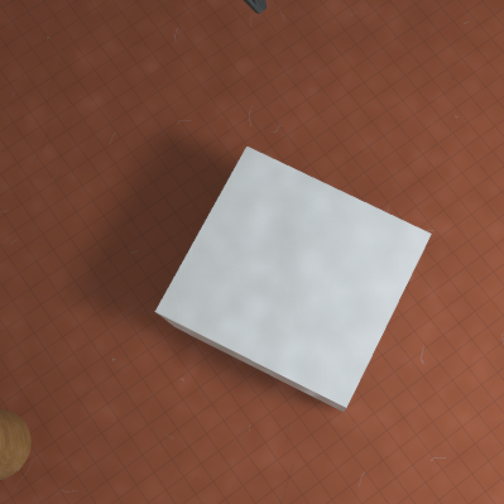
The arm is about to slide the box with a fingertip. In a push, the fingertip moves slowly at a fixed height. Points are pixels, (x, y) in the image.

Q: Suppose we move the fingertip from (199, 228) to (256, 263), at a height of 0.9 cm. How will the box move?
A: It slides along with almost no turn.
